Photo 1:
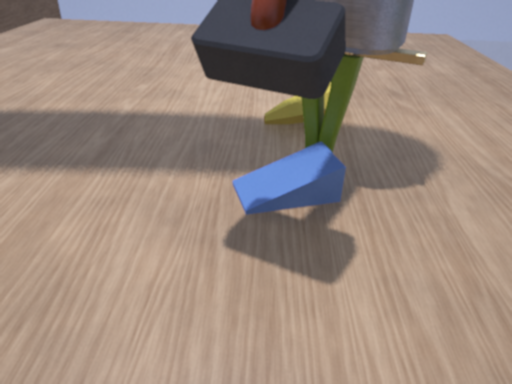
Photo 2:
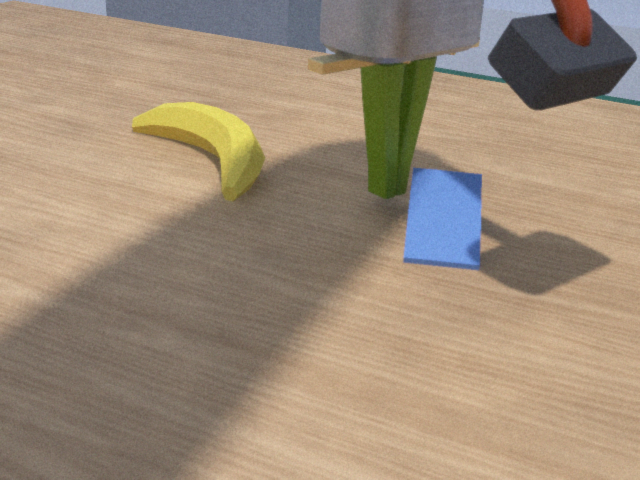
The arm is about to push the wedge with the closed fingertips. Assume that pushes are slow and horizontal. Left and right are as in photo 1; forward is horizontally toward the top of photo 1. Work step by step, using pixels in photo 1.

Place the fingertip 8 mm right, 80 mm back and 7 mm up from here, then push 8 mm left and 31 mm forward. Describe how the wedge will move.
Center of mass: (297, 179)
Path: (351, 208) to (330, 180)
Looking along the push, its line passes 17 mm right of the center of mass.
Pushing on the right turns it counterclockwise.
Answer: It slides, and turns counterclockwise by about 15° (seen from above).
